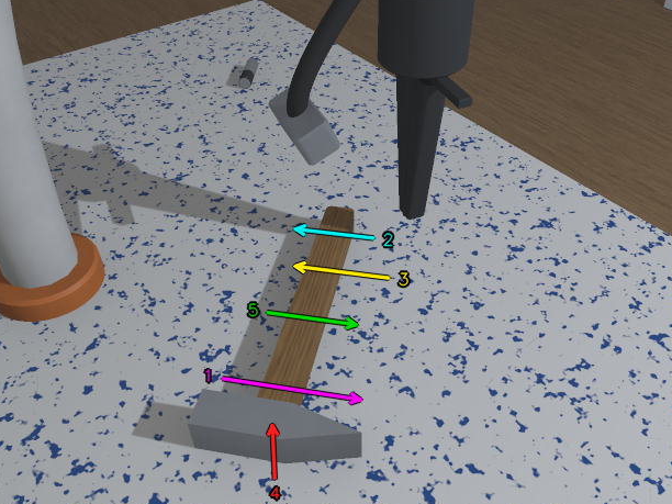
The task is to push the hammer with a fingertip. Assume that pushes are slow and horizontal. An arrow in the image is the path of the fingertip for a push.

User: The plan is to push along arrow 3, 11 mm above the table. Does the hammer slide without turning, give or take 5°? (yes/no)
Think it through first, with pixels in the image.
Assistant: The push goes from (388, 277) to (295, 266).
In the image, it goes mostly left.
The center of mass is at (269, 411).
The push's line passes above the center of mass.
Pushing left, above the center of mass, turns it counterclockwise.
Answer: no
